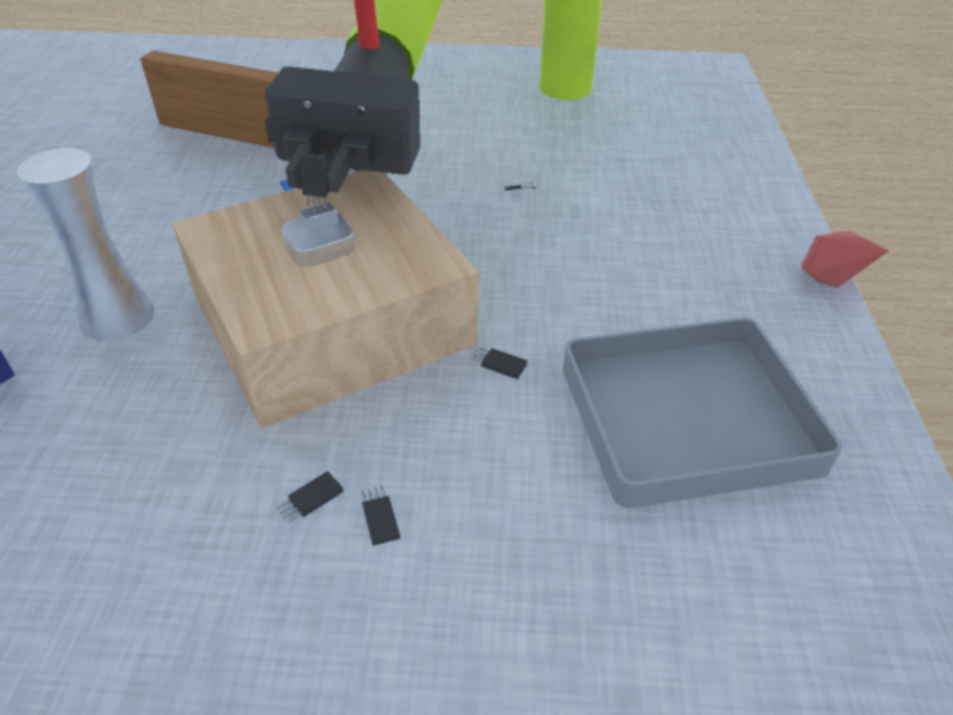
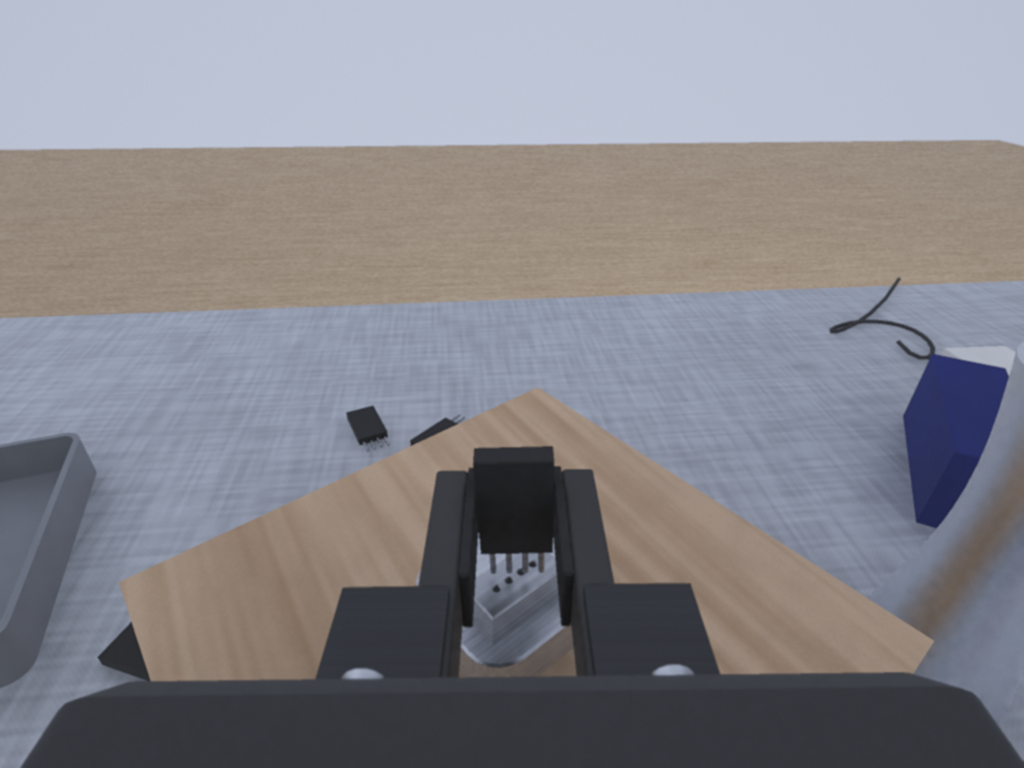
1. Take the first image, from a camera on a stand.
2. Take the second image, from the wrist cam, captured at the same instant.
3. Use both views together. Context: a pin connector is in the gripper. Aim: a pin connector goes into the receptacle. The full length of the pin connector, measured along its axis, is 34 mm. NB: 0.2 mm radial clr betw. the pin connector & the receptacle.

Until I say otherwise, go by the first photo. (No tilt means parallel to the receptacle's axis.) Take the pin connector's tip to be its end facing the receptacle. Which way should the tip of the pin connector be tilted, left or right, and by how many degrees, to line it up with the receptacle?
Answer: Right, 3 degrees
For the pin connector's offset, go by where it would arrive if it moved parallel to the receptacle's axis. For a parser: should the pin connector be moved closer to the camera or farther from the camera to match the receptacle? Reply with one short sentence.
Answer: It should be moved closer to the camera.
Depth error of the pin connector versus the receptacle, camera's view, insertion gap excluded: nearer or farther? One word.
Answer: farther
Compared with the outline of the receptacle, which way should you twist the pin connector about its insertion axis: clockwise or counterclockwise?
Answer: Twist it counterclockwise.
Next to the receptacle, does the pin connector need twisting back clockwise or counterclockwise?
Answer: counterclockwise
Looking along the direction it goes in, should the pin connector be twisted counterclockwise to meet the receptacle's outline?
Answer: Yes.
